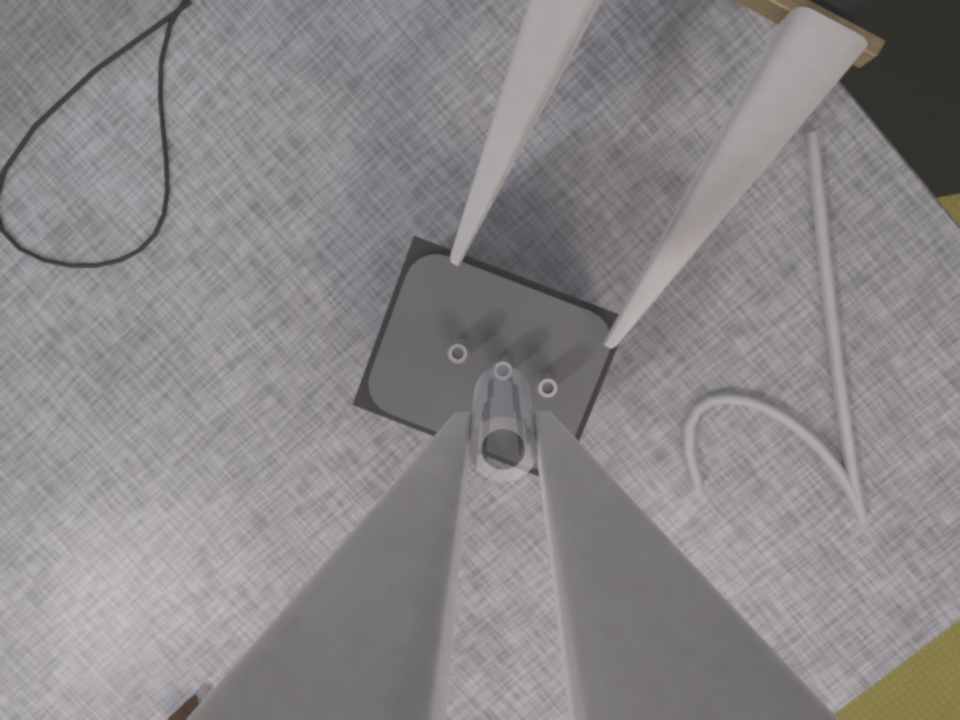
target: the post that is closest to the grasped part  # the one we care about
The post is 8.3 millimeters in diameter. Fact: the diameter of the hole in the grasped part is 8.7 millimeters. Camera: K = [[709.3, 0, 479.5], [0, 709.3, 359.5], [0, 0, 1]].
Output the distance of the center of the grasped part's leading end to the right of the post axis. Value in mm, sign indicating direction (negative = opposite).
+0.6
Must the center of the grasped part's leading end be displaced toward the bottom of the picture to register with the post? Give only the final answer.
Yes
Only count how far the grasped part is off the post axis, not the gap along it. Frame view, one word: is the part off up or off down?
up
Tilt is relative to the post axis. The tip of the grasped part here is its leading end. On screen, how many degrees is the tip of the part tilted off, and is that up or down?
8.4°, up
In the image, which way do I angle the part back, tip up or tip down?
Tip down
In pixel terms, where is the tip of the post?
x=502, y=370
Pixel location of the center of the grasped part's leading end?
x=502, y=392
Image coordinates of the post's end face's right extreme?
x=512, y=370
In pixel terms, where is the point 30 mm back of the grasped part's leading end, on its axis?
x=502, y=435
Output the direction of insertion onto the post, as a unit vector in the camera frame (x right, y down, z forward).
[0.04, -0.11, 0.99]
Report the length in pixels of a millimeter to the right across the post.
2.9
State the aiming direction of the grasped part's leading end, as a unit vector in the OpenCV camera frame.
[0.03, -0.26, 0.97]
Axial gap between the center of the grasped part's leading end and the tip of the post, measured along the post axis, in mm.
Hard to tell from nearly end-on: about 47 to 73 mm. A look from the side would help.
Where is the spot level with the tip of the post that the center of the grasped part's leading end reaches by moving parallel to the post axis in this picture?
x=504, y=361
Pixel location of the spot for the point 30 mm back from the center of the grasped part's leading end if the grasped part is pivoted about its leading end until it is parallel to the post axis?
x=500, y=414
